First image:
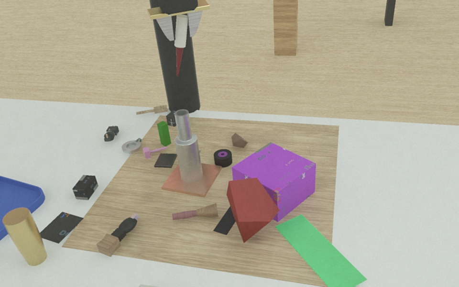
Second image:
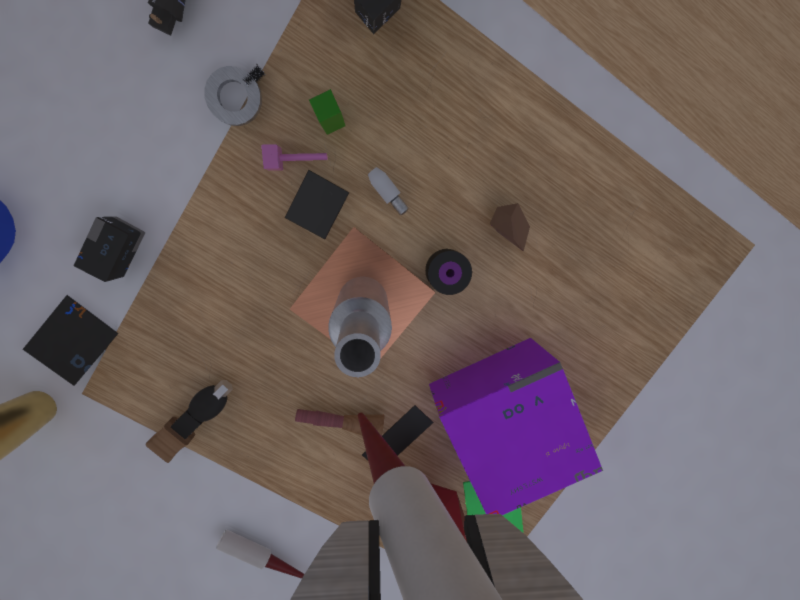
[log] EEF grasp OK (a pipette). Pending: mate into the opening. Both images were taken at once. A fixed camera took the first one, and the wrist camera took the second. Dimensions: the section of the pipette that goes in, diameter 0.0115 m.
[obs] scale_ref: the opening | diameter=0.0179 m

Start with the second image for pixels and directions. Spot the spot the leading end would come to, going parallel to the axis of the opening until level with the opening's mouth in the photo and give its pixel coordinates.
(363, 355)

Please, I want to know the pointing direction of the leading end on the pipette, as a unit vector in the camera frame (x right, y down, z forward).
[-0.30, -0.19, 0.94]

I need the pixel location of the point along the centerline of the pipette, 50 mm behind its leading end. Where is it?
(402, 500)

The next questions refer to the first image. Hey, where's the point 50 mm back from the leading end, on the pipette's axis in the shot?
(180, 44)

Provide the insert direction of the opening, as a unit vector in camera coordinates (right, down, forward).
[0.08, 0.83, 0.55]

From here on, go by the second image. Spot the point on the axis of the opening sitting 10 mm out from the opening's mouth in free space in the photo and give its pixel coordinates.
(356, 362)

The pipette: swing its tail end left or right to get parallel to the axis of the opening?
left

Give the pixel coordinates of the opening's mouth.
(357, 355)

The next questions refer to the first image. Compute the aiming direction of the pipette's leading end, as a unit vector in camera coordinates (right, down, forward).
[-0.14, 0.87, 0.48]

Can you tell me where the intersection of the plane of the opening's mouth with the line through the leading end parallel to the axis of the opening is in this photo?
(183, 112)

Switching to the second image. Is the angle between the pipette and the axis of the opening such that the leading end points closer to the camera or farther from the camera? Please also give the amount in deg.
farther, 2°

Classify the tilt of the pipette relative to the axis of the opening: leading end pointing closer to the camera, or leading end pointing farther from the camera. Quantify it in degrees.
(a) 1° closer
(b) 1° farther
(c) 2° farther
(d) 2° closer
c

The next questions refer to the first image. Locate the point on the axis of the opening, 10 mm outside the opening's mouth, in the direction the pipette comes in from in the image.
(180, 107)

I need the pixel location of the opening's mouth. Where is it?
(181, 112)

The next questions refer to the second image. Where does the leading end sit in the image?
(360, 415)

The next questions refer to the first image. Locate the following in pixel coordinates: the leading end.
(177, 75)

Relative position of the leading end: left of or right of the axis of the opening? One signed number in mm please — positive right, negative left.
3.2
